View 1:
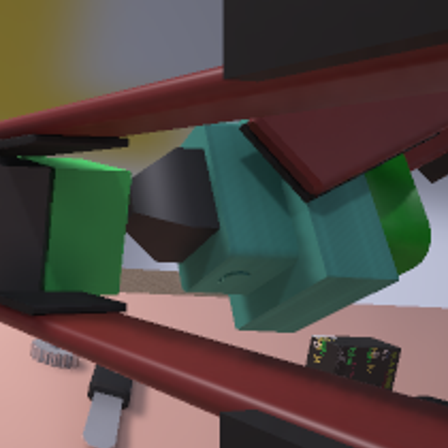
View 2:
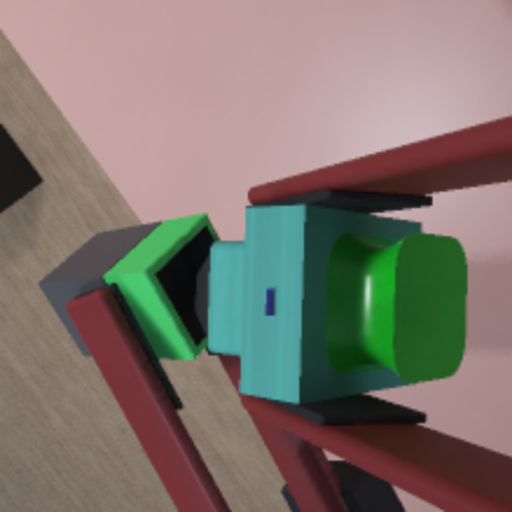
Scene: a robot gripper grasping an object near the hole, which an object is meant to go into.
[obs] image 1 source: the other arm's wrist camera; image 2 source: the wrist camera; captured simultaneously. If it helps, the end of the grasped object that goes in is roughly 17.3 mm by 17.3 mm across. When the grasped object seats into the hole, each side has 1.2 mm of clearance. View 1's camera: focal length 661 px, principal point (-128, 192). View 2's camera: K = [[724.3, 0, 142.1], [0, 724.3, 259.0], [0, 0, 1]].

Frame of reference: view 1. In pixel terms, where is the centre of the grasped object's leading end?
(125, 204)

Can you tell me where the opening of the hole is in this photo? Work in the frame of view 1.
(99, 222)

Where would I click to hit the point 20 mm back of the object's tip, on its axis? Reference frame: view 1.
(224, 209)

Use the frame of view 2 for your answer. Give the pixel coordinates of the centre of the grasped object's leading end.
(207, 293)

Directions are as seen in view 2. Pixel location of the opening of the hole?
(201, 285)

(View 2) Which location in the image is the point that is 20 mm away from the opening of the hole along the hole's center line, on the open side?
(271, 279)

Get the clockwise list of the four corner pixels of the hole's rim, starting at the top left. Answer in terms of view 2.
(154, 274), (206, 224), (243, 294), (196, 347)

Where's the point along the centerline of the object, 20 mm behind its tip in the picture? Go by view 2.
(284, 298)

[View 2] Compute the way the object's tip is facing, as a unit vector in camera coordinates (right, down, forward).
[-0.69, -0.01, 0.73]

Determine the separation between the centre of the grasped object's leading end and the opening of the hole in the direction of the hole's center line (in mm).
5

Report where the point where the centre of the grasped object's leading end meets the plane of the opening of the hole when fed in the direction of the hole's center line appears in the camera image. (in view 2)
(191, 294)

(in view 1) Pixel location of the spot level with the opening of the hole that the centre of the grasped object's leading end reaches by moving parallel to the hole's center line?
(101, 203)

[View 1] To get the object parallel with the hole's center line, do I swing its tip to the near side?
Yes

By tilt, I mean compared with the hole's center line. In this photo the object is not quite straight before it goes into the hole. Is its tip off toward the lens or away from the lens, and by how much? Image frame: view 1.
Away from the lens, 6°

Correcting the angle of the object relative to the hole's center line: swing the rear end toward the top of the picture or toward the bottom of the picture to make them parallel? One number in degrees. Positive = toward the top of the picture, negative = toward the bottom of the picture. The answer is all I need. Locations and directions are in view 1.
1

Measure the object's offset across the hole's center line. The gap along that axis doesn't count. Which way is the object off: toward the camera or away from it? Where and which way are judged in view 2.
Toward the camera, 3 mm.

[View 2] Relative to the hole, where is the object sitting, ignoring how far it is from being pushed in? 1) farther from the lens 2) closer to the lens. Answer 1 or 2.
2
